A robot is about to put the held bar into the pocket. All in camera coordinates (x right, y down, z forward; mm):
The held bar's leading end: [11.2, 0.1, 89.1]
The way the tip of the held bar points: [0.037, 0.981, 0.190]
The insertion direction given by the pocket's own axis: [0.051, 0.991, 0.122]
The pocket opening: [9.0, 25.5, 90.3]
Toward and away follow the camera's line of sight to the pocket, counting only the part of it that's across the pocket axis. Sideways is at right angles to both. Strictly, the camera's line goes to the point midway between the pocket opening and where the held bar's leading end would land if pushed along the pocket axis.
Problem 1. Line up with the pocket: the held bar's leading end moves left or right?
Left
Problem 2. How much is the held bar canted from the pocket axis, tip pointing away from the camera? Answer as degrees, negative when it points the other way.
3.8
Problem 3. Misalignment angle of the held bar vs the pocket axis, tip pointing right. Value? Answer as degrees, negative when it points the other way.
-1.2
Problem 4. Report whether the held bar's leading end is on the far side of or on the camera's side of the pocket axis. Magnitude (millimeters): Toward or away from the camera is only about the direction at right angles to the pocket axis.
2.2 mm to the far side
